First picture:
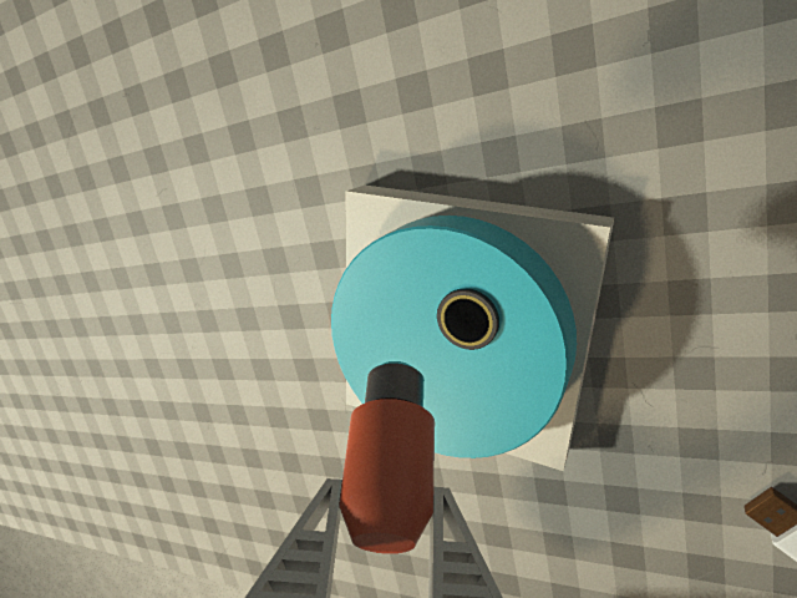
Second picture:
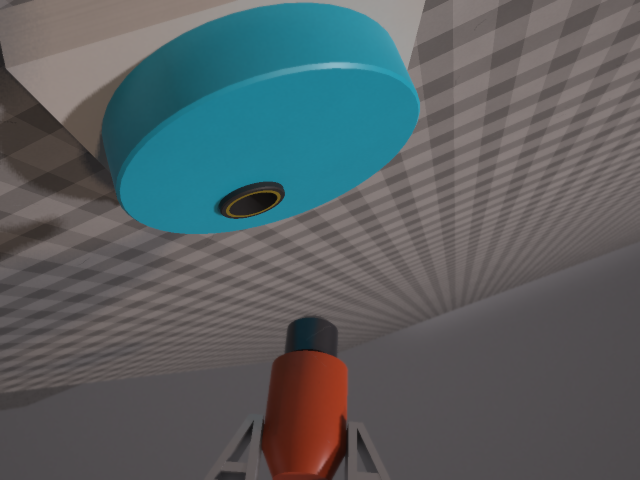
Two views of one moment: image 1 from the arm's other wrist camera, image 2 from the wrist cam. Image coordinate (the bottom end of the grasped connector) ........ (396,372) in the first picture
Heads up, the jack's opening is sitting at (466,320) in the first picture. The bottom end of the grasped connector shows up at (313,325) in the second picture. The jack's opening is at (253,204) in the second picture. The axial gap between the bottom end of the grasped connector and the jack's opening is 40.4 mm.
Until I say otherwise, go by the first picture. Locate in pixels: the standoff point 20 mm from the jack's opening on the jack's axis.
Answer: (443,346)
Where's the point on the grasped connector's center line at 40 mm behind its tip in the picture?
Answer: (384,533)
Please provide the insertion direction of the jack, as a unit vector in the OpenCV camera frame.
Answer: [0.43, -0.34, 0.84]
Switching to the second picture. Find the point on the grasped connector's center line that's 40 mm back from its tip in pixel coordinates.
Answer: (301,472)
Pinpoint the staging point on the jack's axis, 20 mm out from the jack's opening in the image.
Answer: (273,264)
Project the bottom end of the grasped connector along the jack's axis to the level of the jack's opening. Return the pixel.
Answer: (270,199)
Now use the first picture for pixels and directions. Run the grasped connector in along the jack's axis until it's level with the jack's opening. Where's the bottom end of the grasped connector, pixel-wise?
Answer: (450,315)
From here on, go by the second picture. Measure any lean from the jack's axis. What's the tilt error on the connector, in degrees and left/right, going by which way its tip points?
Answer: 20.1° right
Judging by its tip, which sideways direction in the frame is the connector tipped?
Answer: Right
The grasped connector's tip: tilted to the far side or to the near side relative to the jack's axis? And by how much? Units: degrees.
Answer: far side, 27.6°
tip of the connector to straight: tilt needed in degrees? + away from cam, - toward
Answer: -27.6°
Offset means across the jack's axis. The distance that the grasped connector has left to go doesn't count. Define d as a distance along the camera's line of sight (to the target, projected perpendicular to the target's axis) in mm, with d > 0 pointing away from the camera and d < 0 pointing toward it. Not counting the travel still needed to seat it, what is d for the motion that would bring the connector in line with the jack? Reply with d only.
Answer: -0.7
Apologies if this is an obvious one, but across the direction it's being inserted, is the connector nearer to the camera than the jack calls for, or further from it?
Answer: further
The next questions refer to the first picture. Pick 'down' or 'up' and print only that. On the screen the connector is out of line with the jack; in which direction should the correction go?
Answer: down
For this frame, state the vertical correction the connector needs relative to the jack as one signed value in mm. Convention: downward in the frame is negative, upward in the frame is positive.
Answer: -0.9 mm
